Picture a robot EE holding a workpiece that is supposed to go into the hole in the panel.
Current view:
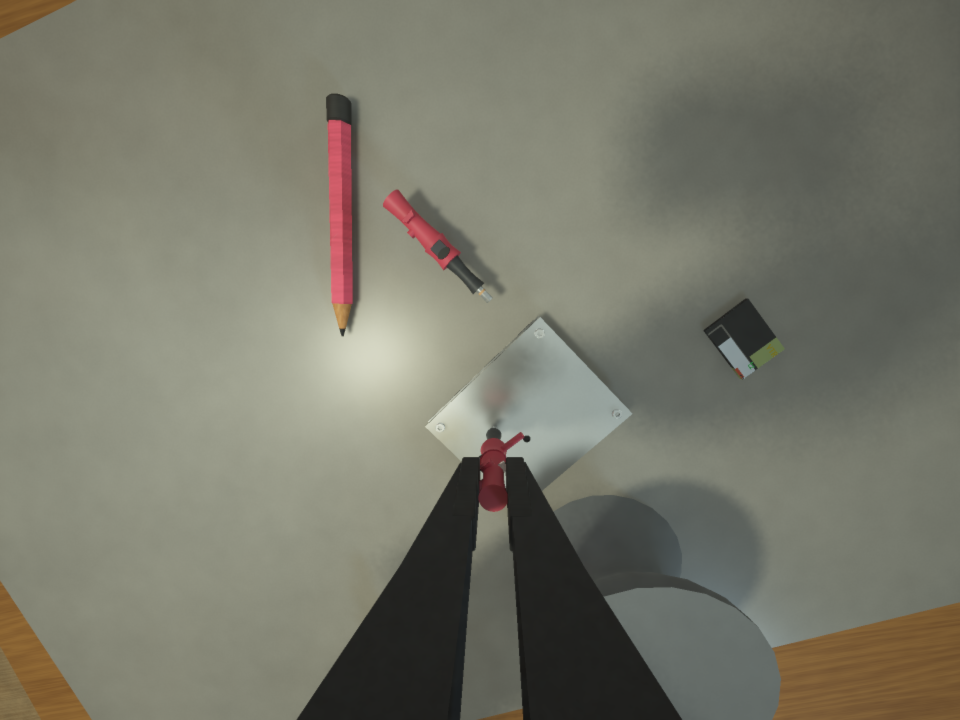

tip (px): (493, 429)
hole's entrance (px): (526, 438)
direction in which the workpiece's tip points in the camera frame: [0.04, -0.19, 0.98]
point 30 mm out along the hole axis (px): (532, 466)
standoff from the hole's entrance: 2 mm
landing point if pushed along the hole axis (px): (493, 427)
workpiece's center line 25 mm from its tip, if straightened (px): (493, 451)
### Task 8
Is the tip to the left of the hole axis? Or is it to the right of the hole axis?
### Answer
left
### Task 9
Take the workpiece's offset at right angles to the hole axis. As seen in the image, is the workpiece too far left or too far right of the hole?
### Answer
Too far left
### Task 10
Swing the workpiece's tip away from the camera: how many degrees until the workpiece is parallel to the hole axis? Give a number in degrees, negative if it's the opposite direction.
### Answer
0
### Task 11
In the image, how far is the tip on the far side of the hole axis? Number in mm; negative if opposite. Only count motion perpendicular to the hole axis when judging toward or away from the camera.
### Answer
-7
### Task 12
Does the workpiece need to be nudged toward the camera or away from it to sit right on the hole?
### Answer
Away from it
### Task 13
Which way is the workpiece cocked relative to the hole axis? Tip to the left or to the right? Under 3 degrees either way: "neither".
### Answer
neither
